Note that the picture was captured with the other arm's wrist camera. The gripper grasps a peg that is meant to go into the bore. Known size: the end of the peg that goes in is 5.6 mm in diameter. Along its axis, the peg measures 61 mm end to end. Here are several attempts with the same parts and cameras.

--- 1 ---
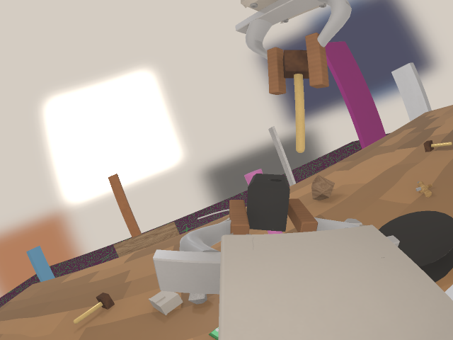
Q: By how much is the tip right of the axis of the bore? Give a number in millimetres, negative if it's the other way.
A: 12.9

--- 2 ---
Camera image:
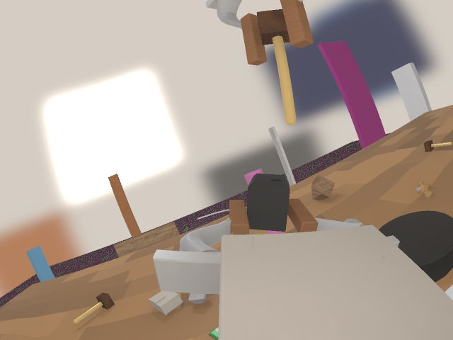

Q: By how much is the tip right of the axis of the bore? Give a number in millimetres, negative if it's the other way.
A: 6.6

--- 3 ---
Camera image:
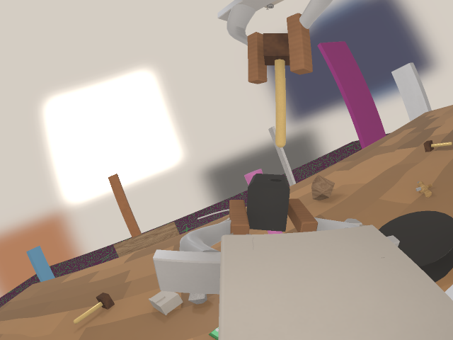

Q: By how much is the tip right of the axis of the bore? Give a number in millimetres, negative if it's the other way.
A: 1.3

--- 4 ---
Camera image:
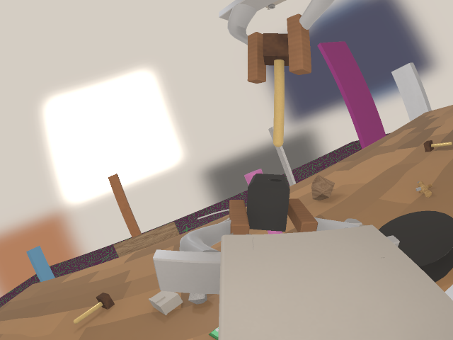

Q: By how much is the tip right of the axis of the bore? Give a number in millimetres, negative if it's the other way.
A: 0.0
